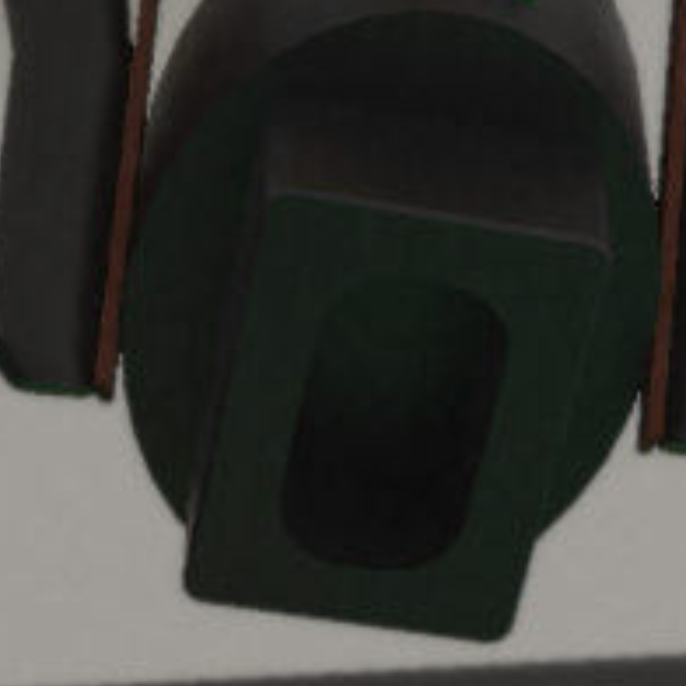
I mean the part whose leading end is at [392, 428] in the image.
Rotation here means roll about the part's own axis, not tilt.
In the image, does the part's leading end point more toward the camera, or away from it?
Toward
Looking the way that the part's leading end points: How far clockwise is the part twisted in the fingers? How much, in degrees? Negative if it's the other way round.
-5
